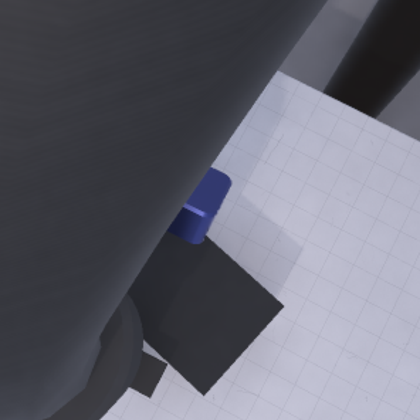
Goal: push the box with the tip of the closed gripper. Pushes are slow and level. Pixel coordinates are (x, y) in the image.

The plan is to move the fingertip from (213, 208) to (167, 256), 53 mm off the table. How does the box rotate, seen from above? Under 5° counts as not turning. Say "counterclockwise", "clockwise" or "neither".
counterclockwise
